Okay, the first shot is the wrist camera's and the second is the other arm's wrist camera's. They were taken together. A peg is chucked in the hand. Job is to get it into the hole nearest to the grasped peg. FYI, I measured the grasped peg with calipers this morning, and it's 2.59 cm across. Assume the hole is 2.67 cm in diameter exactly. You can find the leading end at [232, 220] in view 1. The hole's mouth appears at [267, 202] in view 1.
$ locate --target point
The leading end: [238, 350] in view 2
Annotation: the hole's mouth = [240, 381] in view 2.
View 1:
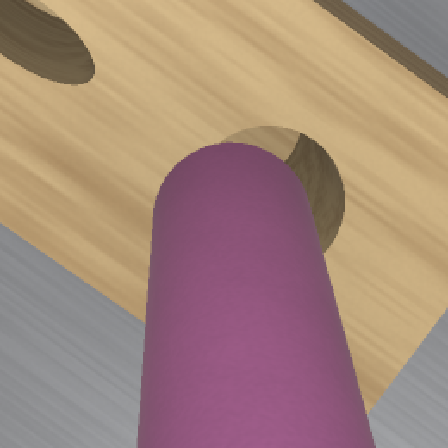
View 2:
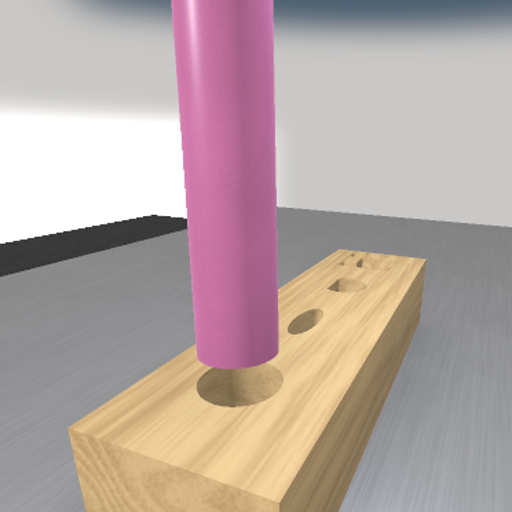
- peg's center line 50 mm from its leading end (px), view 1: [248, 393]
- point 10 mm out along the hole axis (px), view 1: [275, 228]
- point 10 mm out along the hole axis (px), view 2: [239, 352]
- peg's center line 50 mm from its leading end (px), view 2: [231, 192]
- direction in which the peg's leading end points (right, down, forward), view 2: [-0.01, 0.97, 0.26]
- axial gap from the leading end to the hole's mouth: 7 mm
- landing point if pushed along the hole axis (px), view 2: [239, 370]
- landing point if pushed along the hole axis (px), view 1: [227, 202]
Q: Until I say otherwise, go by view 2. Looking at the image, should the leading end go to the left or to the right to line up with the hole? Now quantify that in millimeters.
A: 0 mm
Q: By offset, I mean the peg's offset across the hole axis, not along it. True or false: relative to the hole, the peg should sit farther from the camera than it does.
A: False
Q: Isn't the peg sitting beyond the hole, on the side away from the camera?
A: Yes
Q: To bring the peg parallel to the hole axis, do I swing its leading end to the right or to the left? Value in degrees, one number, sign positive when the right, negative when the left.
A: 0
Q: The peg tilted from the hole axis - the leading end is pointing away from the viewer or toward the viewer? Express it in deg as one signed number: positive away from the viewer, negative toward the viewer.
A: -4
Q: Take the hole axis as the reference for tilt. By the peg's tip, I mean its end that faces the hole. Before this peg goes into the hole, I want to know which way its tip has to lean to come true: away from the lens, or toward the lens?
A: Away from the lens
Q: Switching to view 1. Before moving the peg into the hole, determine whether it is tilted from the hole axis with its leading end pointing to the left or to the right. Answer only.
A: right
